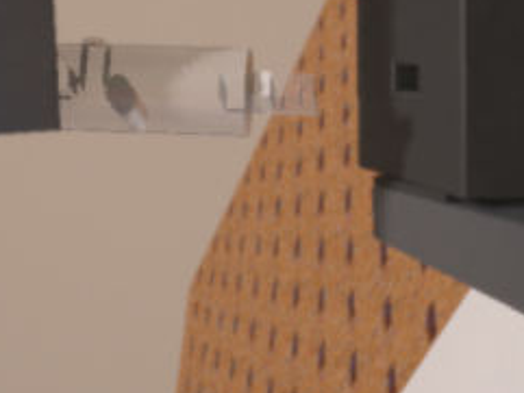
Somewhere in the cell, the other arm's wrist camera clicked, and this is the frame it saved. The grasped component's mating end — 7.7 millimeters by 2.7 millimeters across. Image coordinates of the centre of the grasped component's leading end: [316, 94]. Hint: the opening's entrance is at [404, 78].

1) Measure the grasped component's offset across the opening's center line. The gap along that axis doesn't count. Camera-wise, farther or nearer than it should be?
Nearer

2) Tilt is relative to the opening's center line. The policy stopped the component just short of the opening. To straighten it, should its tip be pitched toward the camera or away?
Its tip should be pitched away from the camera.

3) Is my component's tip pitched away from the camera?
No.

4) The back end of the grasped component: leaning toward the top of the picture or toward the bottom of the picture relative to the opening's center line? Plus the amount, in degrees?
Up, 2.0°

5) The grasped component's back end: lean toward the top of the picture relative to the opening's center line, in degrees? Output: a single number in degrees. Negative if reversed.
+2.0

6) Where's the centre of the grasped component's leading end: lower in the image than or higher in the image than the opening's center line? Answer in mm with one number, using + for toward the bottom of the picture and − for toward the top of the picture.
+1.7

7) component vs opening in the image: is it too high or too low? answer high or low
low

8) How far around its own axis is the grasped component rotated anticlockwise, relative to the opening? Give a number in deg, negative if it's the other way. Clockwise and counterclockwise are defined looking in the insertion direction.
+17.1

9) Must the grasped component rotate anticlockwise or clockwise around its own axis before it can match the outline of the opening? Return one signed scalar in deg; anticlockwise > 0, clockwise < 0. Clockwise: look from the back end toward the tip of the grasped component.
-17.1

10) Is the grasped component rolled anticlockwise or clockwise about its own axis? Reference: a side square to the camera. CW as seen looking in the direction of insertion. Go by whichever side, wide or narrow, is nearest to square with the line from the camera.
Anticlockwise

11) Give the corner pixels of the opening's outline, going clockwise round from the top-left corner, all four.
[392, 64], [417, 65], [417, 93], [392, 91]

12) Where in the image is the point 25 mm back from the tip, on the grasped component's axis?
[98, 88]

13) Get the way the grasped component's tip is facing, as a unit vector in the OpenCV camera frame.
[0.99, 0.02, -0.15]

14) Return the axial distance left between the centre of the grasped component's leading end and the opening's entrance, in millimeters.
11.0 mm

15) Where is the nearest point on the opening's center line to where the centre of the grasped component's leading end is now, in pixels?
[312, 79]

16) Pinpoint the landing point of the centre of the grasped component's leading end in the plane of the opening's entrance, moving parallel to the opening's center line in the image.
[409, 93]

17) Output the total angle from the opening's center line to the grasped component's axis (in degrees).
18.7°
